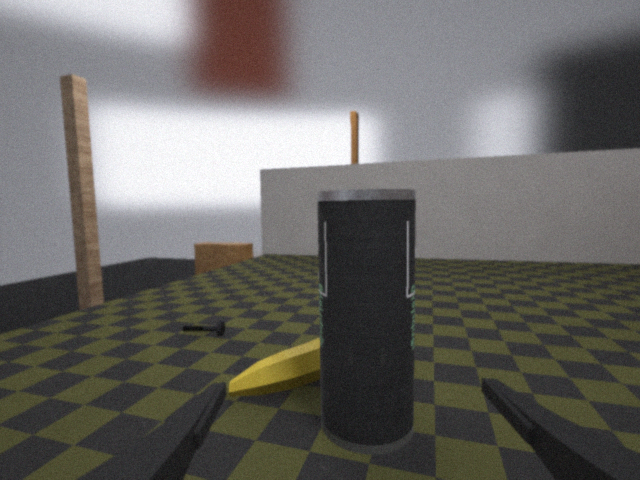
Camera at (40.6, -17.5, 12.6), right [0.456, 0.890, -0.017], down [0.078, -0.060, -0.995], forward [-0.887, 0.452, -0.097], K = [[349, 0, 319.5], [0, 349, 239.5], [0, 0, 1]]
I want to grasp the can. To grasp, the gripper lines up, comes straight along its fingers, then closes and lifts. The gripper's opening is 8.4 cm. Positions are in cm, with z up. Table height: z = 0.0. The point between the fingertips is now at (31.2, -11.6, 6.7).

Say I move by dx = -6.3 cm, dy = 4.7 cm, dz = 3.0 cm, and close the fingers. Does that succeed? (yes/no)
yes

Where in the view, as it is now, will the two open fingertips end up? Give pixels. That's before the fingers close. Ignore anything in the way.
(286, 261) and (441, 259)

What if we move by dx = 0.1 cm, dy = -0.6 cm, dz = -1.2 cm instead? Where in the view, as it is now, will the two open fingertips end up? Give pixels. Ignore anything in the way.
(209, 430) and (470, 426)

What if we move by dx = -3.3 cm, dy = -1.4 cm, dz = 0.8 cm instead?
(170, 339) and (383, 336)

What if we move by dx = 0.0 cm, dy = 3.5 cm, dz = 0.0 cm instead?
(320, 364) and (544, 361)

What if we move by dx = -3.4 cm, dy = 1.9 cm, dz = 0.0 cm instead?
(252, 342) and (443, 339)

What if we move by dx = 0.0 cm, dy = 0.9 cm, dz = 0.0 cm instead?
(253, 381) and (499, 377)

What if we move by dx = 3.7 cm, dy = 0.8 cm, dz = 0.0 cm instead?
(291, 448) and (633, 443)
